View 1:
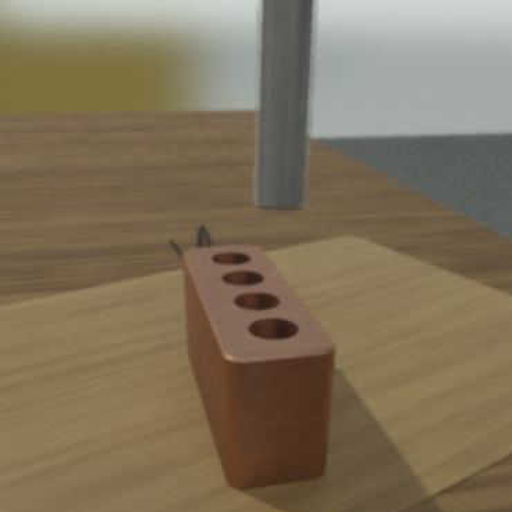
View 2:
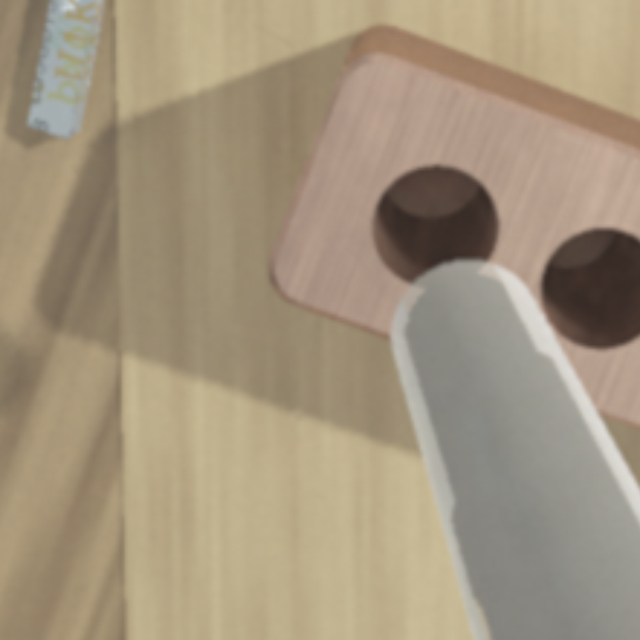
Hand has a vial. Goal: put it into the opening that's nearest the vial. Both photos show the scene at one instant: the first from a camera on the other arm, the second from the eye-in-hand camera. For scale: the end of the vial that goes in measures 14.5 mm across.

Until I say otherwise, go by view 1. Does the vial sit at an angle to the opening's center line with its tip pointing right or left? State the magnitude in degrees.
1° left
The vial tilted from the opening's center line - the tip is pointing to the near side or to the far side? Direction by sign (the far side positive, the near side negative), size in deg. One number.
-8
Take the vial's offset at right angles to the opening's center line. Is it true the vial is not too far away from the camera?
No
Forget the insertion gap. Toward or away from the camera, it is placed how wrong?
Too far away from the camera
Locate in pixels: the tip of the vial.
[280, 208]
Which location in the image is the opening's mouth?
[273, 328]
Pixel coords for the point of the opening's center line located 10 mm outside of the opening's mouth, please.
[274, 296]
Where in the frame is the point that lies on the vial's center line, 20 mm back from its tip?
[283, 127]
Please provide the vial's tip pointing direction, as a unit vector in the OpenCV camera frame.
[-0.03, 0.92, 0.39]
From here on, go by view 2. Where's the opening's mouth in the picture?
[435, 227]
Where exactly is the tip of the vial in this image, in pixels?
[464, 327]
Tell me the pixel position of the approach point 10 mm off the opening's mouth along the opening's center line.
[437, 245]
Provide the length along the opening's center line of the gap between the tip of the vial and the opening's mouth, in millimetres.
34
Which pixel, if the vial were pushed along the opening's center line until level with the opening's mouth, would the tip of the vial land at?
[454, 250]
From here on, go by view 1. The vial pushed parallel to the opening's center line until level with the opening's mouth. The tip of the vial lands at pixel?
[276, 323]
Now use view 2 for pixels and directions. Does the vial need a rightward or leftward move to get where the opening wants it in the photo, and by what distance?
Leftward, 2 mm
